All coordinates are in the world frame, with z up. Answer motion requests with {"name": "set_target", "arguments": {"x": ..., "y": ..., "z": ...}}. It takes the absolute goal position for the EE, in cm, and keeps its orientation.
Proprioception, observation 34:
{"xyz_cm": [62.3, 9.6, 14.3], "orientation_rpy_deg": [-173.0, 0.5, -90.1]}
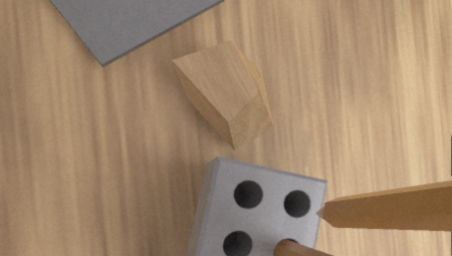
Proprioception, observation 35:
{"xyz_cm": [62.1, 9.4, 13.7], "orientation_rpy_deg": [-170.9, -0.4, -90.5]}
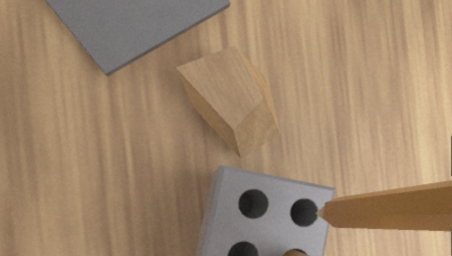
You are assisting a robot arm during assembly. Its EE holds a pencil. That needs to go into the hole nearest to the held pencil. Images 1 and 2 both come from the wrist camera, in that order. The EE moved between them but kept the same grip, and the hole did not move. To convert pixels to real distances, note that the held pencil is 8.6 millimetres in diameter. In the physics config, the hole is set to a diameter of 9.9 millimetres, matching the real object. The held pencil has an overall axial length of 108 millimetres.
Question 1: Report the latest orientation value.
[-170.9, -0.4, -90.5]
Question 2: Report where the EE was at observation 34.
[62.3, 9.6, 14.3]
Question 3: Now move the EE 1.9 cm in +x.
{"name": "set_target", "arguments": {"x": 64.0, "y": 9.4, "z": 13.7}}
